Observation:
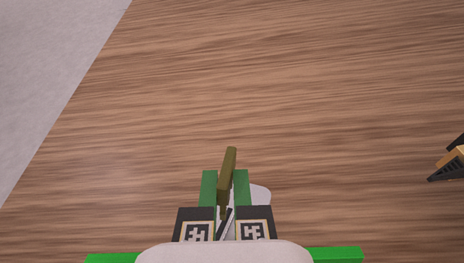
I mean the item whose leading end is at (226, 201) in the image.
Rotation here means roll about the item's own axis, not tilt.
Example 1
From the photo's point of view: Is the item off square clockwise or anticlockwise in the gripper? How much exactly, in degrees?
10.7 degrees clockwise
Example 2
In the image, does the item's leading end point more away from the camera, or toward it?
away
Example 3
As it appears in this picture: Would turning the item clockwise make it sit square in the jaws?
no
